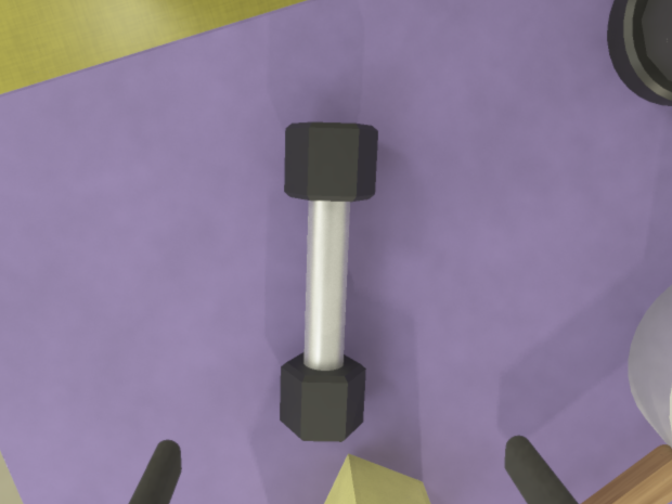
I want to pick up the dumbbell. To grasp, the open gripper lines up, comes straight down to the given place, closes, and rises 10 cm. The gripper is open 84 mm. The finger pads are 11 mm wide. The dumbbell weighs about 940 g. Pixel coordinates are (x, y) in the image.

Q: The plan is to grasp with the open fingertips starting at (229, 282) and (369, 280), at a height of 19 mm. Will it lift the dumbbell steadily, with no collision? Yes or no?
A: Yes
